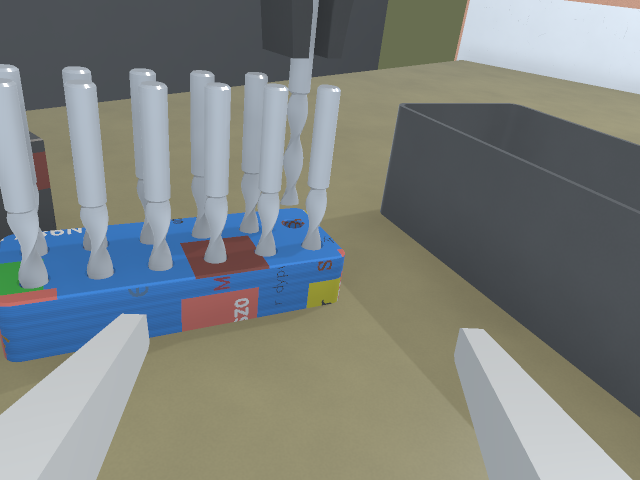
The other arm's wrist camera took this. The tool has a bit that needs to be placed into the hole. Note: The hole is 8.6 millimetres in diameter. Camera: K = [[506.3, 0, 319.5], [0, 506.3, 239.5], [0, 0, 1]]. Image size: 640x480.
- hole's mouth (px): [292, 223]
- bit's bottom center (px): [289, 203]
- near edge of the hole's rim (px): [292, 227]
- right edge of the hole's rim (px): [302, 224]
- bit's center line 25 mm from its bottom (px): [294, 147]
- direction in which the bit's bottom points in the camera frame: [-0.11, 0.88, 0.46]
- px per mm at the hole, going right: 2.3
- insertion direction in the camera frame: [-0.11, 0.88, 0.46]

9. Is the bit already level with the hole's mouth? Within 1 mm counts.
no
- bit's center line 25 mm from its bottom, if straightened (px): [294, 147]
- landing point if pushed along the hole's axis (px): [287, 225]
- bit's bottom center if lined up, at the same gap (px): [294, 201]

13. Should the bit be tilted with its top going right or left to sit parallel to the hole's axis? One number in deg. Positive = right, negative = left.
0
